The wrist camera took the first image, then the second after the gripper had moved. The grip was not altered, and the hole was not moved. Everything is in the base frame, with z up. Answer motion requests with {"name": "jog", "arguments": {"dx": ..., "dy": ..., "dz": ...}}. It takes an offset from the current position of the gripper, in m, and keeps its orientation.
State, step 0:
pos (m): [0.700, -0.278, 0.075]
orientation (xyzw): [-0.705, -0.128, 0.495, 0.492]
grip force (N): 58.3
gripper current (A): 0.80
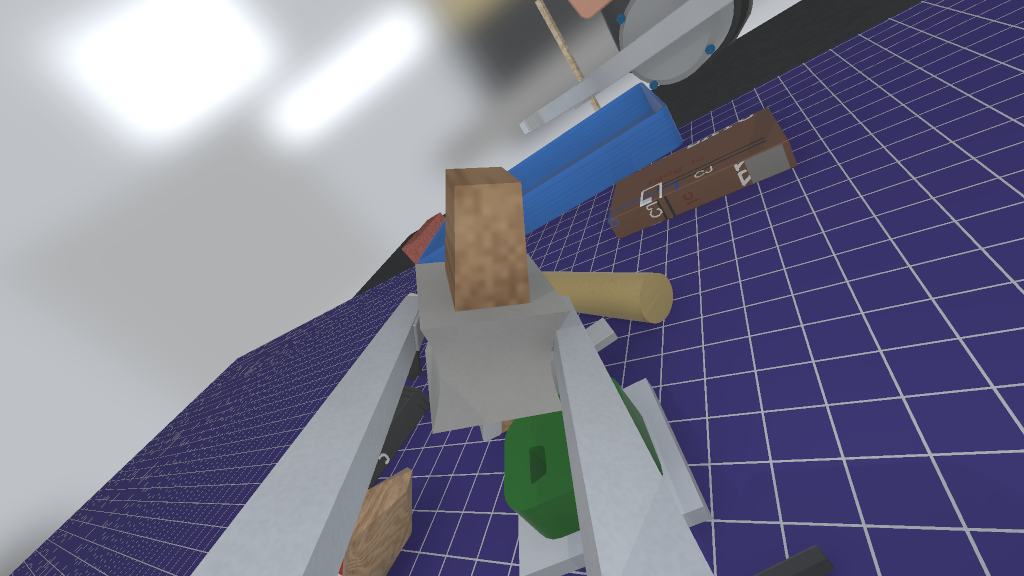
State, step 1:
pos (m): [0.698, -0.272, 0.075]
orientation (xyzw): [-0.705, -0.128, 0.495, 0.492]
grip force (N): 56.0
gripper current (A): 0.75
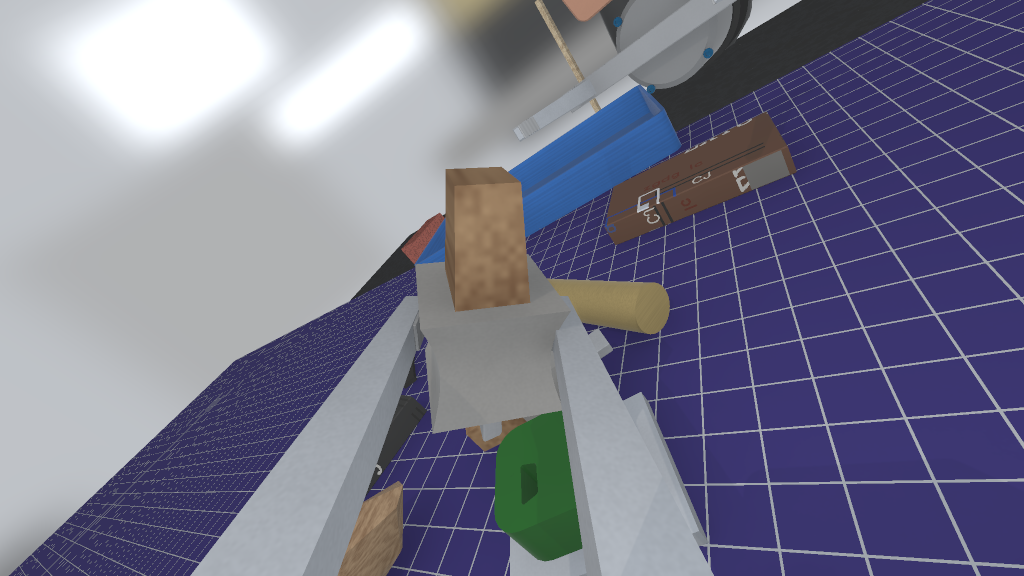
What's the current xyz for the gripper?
[0.698, -0.272, 0.075]
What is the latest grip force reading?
56.0 N
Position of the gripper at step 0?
[0.700, -0.278, 0.075]
